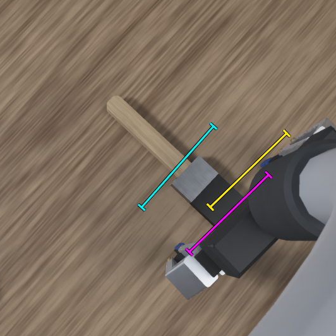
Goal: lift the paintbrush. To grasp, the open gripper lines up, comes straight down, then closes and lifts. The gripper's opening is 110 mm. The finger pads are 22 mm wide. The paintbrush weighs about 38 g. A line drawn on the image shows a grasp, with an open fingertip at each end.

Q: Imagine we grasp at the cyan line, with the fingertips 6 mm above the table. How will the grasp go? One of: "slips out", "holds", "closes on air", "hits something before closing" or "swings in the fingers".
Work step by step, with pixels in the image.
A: Open fingertips: (141, 207) and (213, 126)
Way in: clear.
The fingers overlap it by 7 mm from their tips.
Width at the pads: 38 mm
Once gripped, the pads press on it head-on.
Weight: about 38 g
Center of mass: (183, 169), 3 mm horizontally from the middle of where it's gripped
The pads can hold that.
Answer: holds
